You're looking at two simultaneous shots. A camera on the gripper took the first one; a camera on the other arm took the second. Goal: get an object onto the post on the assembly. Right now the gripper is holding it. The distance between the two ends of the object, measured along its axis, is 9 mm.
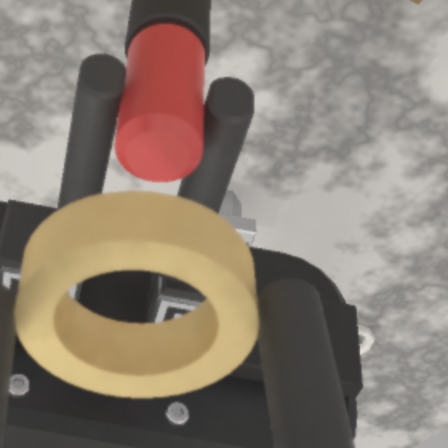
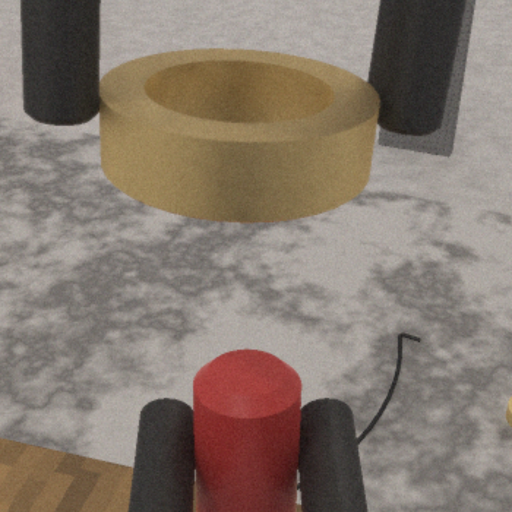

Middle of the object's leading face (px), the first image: [137, 273]
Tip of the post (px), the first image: [157, 156]
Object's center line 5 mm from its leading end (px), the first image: [136, 301]
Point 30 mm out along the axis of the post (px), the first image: [145, 290]
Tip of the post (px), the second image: [247, 371]
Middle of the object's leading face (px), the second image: [235, 162]
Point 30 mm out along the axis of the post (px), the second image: [249, 160]
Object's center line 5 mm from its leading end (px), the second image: [237, 122]
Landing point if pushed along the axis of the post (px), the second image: [235, 362]
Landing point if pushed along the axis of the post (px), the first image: [150, 144]

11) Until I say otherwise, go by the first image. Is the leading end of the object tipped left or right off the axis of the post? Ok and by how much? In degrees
Left, 2°

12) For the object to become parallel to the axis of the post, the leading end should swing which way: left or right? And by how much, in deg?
Right, 2°

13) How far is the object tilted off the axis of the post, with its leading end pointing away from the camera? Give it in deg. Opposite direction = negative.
-2

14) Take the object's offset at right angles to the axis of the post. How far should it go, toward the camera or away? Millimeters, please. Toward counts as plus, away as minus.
-2.3 mm

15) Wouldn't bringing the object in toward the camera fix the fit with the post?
No

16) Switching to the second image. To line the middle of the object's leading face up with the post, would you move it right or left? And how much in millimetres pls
Right, 1.6 mm
